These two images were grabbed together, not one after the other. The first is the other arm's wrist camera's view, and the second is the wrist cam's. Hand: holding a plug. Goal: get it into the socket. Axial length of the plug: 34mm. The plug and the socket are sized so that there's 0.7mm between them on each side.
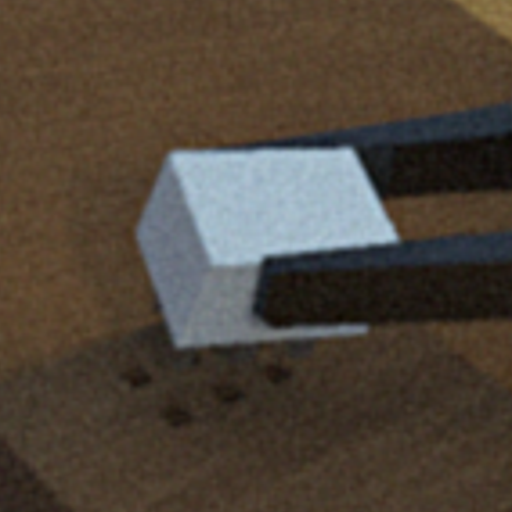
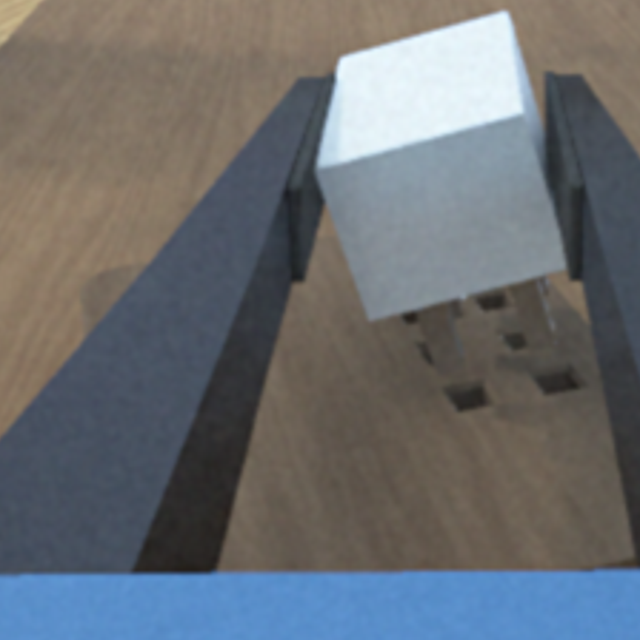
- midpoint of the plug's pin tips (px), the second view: (493, 302)
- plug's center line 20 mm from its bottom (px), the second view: (451, 174)
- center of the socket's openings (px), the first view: (207, 371)
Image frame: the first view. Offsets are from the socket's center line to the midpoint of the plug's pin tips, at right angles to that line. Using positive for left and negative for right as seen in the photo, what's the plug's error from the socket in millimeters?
-2.5 mm
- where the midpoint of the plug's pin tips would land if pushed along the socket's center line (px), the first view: (222, 365)
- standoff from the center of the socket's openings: 8.1 mm
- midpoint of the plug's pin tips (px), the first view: (228, 328)
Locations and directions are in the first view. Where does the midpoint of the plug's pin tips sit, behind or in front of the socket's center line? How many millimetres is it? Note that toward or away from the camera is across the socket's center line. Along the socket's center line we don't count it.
2.7 mm behind
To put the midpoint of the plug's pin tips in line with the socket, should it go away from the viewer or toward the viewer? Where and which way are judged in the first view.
toward
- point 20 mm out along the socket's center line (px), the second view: (483, 211)
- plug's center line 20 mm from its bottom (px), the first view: (262, 255)
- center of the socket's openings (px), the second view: (484, 343)
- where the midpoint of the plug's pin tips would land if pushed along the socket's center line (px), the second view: (493, 356)
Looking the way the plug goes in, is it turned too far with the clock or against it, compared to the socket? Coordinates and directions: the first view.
With it
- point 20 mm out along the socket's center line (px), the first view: (222, 279)
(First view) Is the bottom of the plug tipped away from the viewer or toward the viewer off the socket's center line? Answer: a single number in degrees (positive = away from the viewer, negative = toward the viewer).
12
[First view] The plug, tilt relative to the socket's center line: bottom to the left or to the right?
left
